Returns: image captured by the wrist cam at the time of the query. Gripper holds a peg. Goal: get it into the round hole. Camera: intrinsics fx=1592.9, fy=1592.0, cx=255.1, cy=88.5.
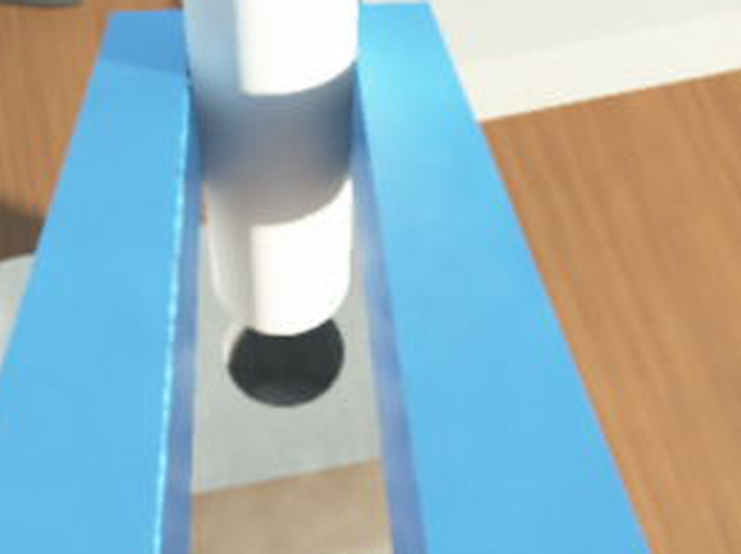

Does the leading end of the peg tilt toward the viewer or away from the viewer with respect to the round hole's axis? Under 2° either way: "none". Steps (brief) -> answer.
Leading end at (280, 272)
30 mm back along its center line: (273, 97)
If it were straight, that would be at (273, 101)
The difference has a component of 3.4 px away from the viewer
At about 9.78 px/mm, that's 3.4 / 9.78 = 0.3 mm
Its tail end leans asin(0.3 / 30) = 1° that way, so its leading end points toward the viewer
Answer: none
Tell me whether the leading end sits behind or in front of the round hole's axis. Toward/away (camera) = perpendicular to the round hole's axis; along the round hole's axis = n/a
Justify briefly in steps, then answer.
Leading end at (280, 272), round hole at (284, 351)
Gap along the axis ≈ 30.0 mm
Pushed straight in, it lands at (284, 398)
Its miss has a component of 46.9 px toward the viewer
Scale that way ≈ 7.96 px/mm
Offset = 46.9 / 7.96 = 5.9 mm
Answer: In front
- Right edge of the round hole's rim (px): (344, 348)
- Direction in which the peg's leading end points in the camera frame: [0.03, 0.58, 0.81]
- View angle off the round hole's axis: 26°
